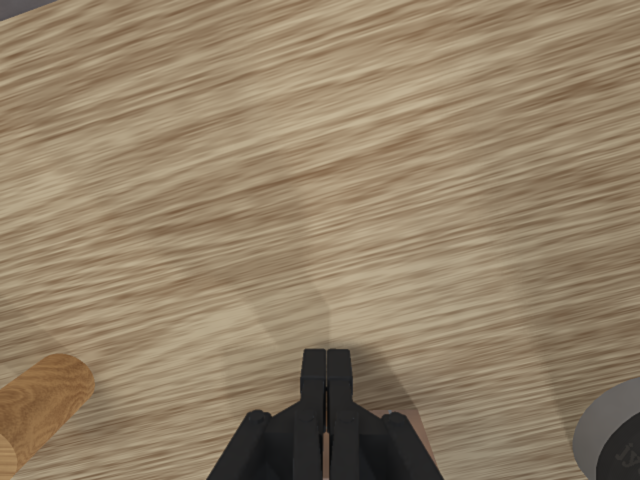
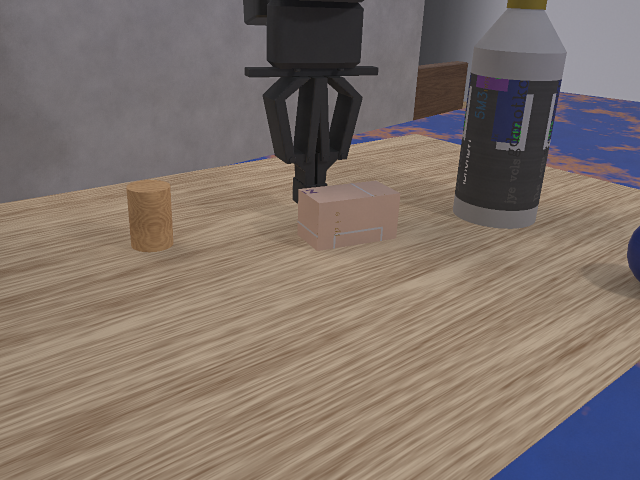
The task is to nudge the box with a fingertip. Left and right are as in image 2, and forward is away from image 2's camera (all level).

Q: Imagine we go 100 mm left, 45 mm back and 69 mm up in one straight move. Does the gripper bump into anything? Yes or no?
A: No
